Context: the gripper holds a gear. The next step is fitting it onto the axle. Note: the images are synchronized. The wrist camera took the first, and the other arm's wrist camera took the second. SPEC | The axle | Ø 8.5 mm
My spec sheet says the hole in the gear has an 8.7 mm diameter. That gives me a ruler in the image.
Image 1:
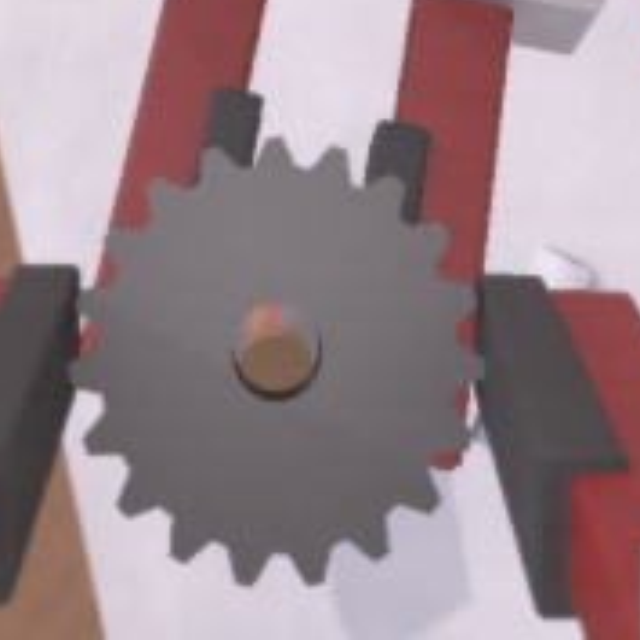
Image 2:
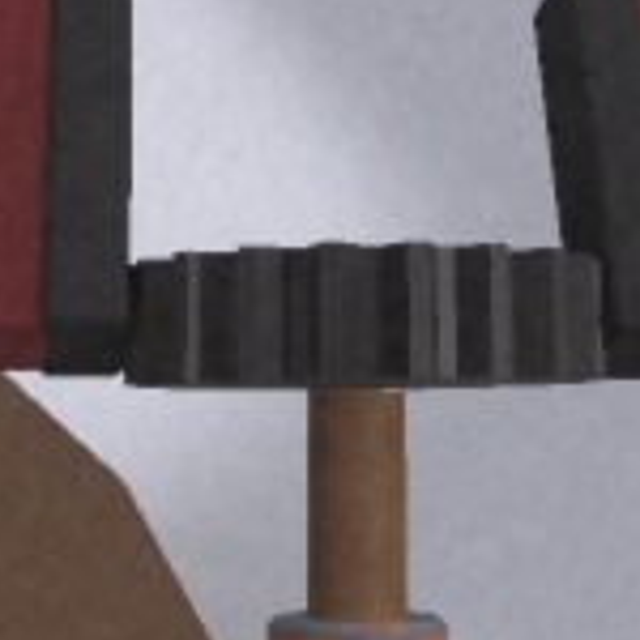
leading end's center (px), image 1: (276, 344)
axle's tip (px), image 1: (275, 380)
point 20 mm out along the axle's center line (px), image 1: (275, 402)
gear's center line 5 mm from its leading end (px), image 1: (276, 348)
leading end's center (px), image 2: (364, 384)
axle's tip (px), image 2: (357, 390)
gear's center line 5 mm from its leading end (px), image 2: (363, 324)
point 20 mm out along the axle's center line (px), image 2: (357, 160)
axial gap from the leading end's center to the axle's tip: 0.4 mm
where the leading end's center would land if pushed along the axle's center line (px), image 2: (364, 389)
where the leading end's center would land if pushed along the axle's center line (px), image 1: (276, 344)

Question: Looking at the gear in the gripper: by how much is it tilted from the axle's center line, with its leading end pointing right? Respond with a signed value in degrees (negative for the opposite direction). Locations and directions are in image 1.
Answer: -1

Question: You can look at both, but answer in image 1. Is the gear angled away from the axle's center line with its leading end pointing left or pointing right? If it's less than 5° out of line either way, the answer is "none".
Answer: none

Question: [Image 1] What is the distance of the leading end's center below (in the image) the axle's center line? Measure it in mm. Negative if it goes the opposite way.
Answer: -3.5

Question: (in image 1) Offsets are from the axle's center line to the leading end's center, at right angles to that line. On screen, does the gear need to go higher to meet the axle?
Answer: No
